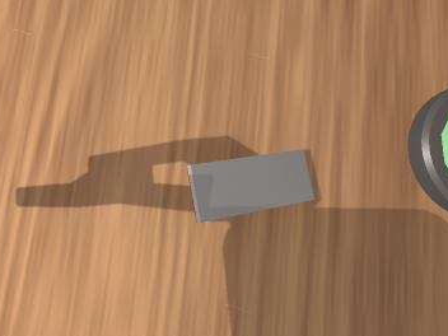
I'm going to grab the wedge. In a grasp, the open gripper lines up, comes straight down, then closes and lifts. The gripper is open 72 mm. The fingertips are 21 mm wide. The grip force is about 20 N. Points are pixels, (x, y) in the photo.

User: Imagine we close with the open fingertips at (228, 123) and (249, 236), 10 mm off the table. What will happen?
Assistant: It's held firmly, and lifts cleanly.
